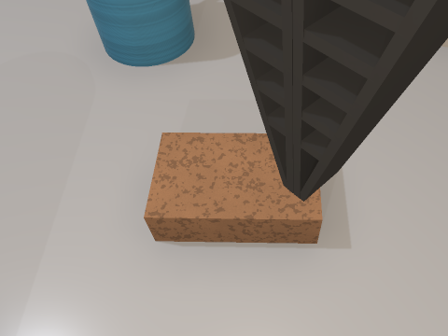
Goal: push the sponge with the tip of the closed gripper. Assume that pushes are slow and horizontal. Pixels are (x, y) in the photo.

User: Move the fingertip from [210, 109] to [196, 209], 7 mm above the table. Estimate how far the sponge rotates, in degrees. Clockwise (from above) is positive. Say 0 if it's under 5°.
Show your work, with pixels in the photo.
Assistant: In the photo, it goes mostly down.
The center of mass is at [237, 186]. Projected to the push's height, it's at [238, 192].
The push's line passes left of the center of mass.
Pushing down, left of the center of mass, turns it counterclockwise.
Answer: -44
